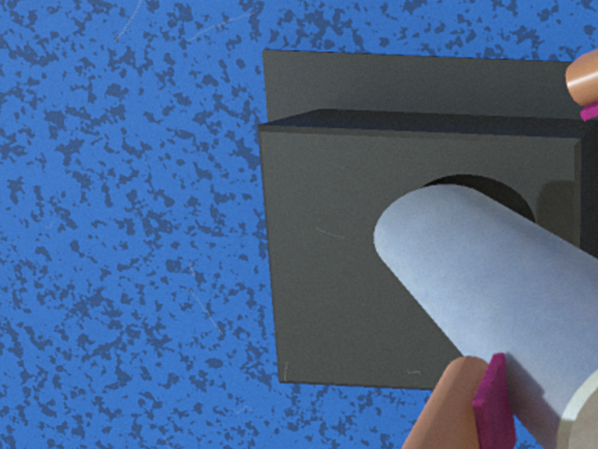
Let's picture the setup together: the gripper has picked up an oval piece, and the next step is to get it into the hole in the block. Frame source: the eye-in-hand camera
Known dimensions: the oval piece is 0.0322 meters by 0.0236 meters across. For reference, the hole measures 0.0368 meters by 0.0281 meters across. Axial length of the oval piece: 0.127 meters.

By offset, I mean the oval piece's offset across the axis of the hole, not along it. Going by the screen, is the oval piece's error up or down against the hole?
The error is up on the screen.

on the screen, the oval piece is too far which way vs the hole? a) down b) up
b

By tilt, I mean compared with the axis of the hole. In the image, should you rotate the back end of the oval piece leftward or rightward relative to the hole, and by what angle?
Leftward, 29.9°

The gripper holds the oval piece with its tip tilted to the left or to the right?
The tip is tilted to the left.

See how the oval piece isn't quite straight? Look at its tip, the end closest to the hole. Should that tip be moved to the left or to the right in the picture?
Right

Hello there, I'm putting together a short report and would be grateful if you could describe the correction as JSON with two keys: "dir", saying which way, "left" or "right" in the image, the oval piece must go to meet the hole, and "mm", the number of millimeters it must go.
{"dir": "right", "mm": 3.2}

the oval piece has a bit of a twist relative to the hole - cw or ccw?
ccw

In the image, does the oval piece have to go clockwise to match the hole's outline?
Yes.

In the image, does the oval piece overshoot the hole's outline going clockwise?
No.
